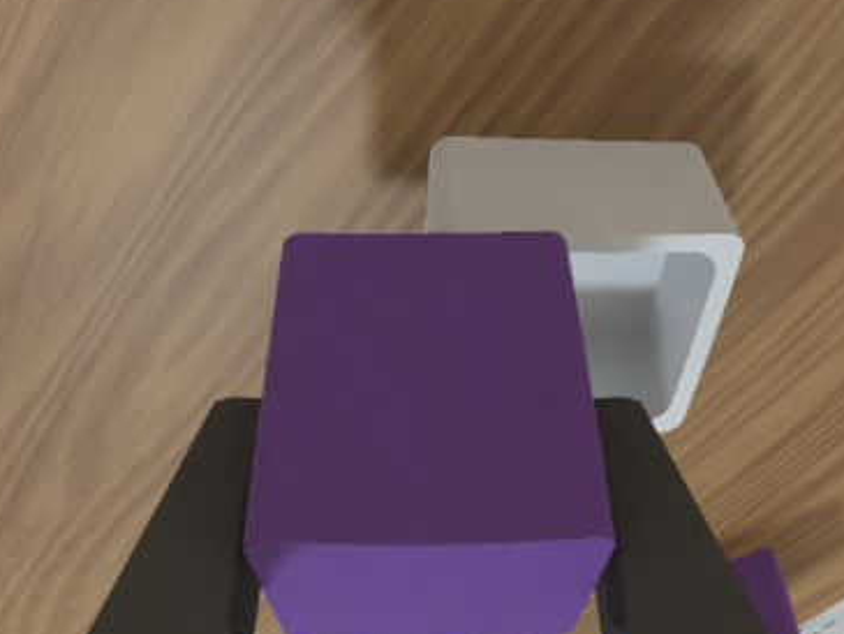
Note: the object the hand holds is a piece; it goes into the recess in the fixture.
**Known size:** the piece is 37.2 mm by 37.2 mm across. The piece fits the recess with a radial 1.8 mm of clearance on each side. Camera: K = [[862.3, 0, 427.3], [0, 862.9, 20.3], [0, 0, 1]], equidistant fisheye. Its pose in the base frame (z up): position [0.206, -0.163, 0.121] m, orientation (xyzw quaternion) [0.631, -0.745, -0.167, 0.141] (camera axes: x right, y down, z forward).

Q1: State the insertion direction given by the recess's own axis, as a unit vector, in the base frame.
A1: [0.00, 0.00, -1.00]

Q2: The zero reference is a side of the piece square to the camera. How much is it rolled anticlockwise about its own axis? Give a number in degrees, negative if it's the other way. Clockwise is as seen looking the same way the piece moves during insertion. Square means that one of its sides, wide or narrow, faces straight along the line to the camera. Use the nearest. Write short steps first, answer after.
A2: Across its leading end, its midline runs from (295, 318) to (554, 316)
Square to the camera, that would run from (295, 319) to (554, 316)
So it's rolled about 0°
Answer: 0

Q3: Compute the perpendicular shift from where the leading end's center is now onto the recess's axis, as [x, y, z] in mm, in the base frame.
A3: [-18.1, -21.0, 0.0]

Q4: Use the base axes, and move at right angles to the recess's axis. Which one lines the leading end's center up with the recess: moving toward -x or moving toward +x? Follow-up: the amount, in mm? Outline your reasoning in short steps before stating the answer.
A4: Move to the right ≈ 21.8 mm, along [-0.05, -1.00, 0.00]
Move further from the camera ≈ 17.1 mm, along [-1.00, 0.05, 0.00]
x: 21.8 × -0.05 + 17.1 × -1.0 = -18.2 mm
Answer: 18.2 mm -x

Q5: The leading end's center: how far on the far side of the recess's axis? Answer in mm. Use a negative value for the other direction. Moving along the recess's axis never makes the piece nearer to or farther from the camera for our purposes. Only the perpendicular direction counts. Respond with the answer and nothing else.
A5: -17.1

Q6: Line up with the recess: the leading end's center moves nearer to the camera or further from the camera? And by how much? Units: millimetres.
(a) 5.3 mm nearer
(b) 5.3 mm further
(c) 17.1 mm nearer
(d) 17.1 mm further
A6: d

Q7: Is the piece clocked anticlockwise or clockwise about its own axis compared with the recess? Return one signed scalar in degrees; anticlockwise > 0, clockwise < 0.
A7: 3

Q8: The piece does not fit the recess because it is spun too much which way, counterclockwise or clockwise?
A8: counterclockwise

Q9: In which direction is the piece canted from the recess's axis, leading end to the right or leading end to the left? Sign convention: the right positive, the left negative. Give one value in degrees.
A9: 0

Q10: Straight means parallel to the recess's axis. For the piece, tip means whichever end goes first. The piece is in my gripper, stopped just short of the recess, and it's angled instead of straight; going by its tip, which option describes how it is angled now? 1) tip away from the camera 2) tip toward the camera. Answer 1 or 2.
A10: 2

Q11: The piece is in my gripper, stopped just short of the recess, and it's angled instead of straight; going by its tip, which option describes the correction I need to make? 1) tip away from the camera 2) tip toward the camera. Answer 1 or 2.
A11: 1

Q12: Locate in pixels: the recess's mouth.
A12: (572, 347)

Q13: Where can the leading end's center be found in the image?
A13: (425, 320)

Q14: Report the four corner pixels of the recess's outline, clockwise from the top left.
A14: (454, 250), (722, 251), (665, 420), (438, 423)

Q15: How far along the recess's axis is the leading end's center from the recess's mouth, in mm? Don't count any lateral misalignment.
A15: 7.3 mm

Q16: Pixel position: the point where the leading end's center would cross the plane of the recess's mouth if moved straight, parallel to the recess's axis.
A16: (425, 285)
